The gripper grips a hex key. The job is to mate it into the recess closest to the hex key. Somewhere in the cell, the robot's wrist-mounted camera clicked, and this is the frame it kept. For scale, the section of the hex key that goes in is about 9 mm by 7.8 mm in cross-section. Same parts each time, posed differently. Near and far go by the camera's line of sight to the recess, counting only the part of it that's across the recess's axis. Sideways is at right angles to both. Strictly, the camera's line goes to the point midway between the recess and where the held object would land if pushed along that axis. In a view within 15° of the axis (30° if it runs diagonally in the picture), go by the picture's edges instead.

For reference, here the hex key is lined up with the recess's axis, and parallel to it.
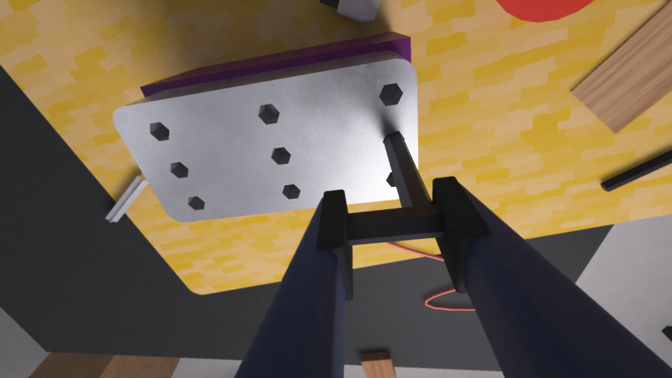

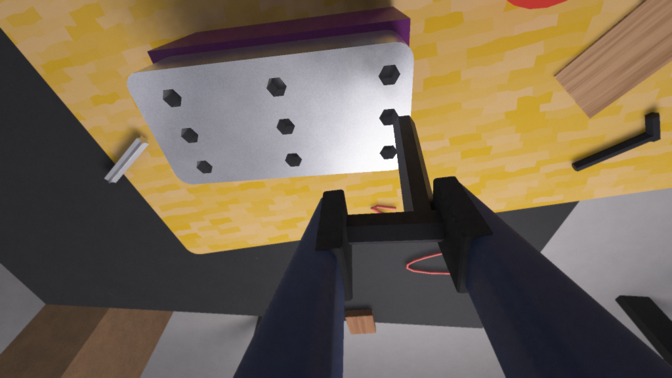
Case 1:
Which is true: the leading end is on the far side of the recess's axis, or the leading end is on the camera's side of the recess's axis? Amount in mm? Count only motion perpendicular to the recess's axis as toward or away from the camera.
4 mm to the camera's side

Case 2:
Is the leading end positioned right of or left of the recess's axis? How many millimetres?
5 mm right

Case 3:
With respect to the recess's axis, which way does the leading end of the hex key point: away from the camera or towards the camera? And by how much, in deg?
2 deg towards

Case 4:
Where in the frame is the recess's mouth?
(388, 117)

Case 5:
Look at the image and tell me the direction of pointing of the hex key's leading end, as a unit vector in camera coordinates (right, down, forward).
[0.10, -0.66, 0.74]

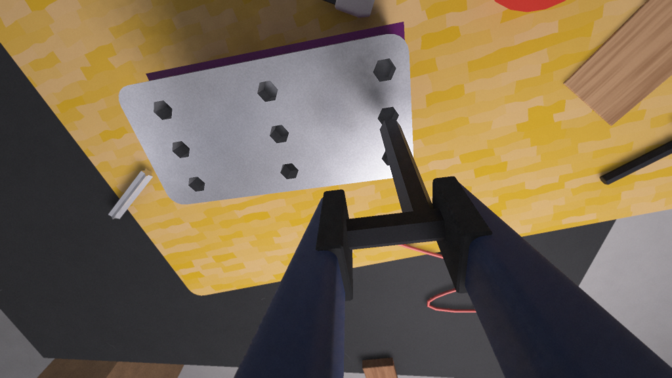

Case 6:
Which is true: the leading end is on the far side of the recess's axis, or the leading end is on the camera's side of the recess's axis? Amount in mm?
2 mm to the far side

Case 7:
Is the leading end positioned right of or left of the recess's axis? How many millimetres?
1 mm left

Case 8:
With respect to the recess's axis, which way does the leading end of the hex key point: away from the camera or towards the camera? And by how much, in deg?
11 deg towards

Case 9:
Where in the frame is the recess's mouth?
(388, 116)

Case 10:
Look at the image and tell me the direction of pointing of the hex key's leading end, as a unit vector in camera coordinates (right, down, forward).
[0.00, -0.64, 0.77]

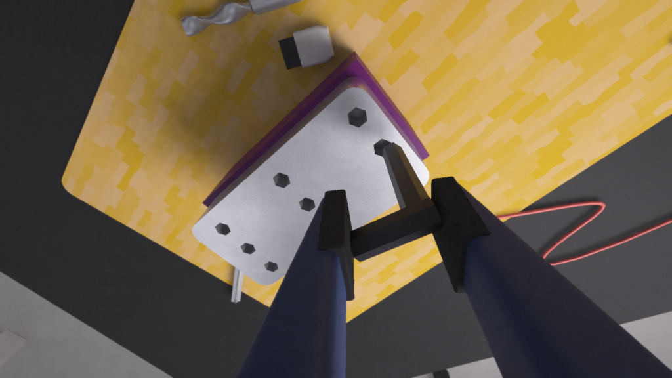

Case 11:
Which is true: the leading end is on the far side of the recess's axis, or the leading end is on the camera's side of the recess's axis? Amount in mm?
2 mm to the camera's side

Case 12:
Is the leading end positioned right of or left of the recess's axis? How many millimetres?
4 mm right

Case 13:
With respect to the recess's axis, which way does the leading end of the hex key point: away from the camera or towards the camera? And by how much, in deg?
4 deg away

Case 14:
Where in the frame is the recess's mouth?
(382, 148)

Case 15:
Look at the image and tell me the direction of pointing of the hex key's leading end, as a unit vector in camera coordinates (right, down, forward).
[0.06, -0.44, 0.90]
